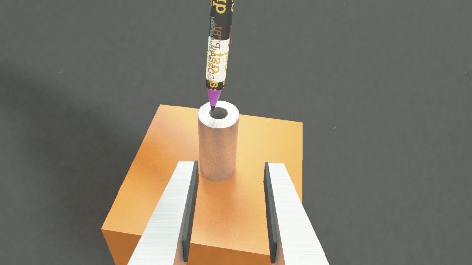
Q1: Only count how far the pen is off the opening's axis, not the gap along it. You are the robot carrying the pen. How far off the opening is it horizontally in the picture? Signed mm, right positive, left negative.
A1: -2.9 mm
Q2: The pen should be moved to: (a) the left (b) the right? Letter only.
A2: b
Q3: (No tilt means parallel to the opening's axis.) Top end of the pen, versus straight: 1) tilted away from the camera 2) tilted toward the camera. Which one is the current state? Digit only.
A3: 1
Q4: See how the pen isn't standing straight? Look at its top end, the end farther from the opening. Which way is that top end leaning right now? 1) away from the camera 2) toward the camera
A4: 1
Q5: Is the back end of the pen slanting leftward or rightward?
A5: It slants rightward.
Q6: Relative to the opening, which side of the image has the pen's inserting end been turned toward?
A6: Left
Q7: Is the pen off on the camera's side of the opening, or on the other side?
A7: the camera's side
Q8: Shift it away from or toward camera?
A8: Away
